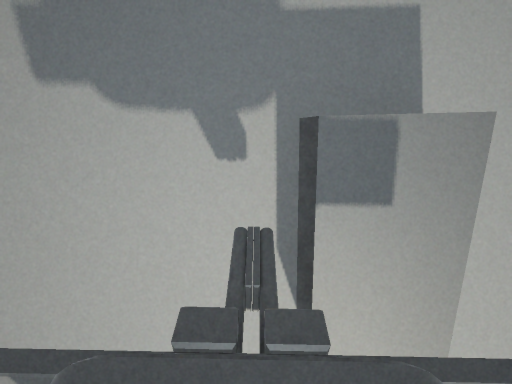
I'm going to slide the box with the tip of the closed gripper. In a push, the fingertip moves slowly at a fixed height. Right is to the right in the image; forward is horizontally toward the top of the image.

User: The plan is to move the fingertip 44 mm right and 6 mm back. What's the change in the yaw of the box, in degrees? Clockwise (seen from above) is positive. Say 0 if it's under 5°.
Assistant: 0

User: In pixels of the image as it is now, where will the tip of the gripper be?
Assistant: [355, 250]

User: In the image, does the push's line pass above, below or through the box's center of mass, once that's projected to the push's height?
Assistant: Through it
